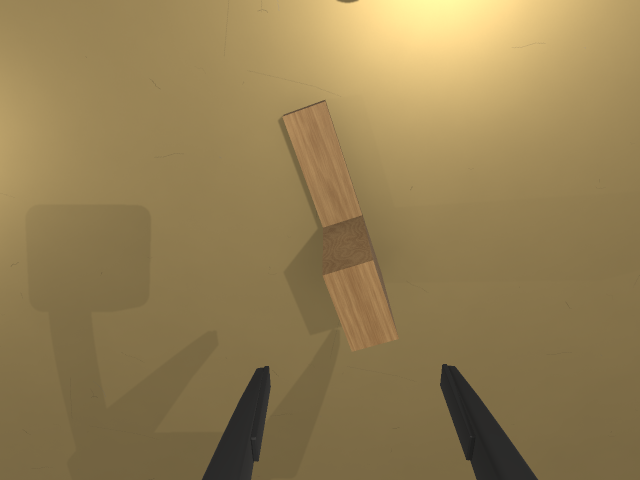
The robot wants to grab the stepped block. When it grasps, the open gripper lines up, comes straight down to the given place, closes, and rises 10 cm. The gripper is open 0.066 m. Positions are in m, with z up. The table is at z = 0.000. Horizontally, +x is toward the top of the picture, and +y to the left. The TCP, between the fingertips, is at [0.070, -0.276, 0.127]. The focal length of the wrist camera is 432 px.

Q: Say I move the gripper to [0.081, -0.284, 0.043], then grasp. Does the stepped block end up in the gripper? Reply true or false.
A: true

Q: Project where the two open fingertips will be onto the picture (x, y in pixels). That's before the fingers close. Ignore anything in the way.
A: [302, 257] and [421, 255]

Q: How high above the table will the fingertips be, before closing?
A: 0.043 m

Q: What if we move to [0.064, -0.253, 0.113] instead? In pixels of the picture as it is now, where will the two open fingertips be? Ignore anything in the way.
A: [222, 365] and [378, 364]

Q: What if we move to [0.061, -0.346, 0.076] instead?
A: [422, 323] and [554, 322]
